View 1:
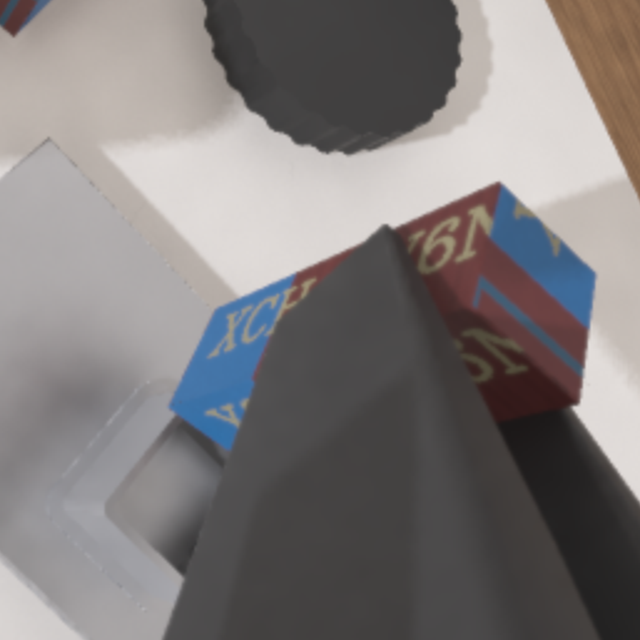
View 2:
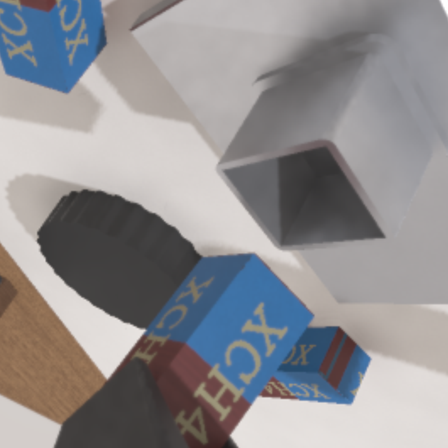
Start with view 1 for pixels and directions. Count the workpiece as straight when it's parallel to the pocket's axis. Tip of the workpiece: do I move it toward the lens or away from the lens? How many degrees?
Away from the lens, 8°
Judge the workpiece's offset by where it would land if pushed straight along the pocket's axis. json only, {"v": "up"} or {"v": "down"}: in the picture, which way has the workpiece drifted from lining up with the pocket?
{"v": "up"}
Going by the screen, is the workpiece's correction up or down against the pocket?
The correction is down on the screen.
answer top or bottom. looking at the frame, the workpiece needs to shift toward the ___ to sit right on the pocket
bottom
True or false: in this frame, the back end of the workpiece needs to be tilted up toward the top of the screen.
False
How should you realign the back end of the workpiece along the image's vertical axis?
Tilt it down
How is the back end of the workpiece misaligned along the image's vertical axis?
Tilted up
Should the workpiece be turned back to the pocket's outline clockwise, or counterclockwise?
clockwise
